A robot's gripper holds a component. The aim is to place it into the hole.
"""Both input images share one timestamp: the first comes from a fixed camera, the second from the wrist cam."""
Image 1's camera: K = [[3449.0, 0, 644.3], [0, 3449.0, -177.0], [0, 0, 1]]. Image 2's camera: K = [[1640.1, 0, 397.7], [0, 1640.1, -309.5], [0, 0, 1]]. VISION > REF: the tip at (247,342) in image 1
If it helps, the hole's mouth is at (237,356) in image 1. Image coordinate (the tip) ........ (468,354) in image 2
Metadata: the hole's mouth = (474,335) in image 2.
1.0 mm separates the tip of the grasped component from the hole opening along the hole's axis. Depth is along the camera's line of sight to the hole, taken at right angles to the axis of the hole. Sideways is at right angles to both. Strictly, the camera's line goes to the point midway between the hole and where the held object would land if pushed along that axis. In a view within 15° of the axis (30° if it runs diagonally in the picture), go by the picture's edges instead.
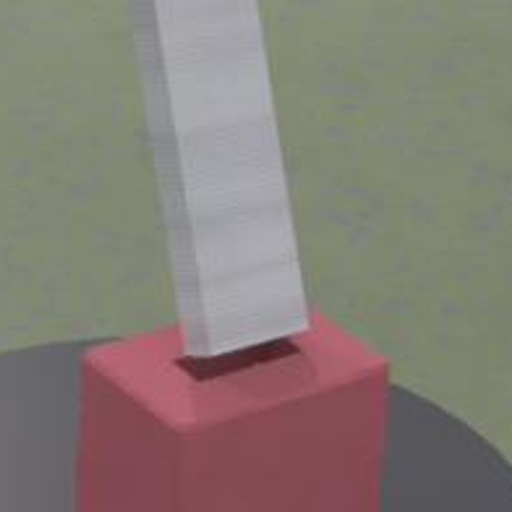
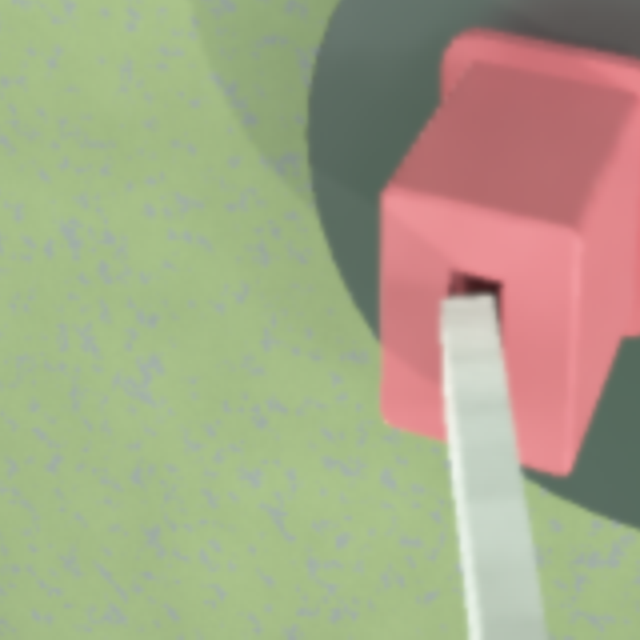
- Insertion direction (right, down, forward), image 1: [-0.11, 0.94, 0.33]

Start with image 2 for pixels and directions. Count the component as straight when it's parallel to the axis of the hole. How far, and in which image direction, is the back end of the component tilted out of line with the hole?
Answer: 23° to the right

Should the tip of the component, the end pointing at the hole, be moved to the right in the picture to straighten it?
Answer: Yes
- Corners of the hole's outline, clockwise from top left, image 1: (170,361), (274,330), (303,351), (199,382)
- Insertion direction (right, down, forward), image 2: [0.36, -0.28, 0.89]
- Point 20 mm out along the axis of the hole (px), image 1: (255,126)
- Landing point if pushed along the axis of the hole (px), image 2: (473,345)

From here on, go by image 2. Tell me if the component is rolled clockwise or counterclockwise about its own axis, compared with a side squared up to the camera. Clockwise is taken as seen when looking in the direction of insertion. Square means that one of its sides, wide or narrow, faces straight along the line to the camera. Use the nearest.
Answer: Clockwise
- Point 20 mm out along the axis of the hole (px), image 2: (365,549)
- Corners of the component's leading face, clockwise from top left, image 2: (441,299), (492,296), (495,408), (445,412)
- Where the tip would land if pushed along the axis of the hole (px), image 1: (246,353)

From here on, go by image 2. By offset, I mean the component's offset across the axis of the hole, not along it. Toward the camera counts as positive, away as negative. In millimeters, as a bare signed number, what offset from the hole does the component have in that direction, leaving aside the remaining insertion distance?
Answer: -0.8

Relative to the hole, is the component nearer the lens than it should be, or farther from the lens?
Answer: Farther

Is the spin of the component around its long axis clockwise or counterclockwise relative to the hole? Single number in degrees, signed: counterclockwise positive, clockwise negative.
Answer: +2
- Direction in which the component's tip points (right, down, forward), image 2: [-0.05, -0.32, 0.95]

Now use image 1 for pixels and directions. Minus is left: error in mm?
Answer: 0.7 mm

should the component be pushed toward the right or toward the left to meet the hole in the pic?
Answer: toward the left
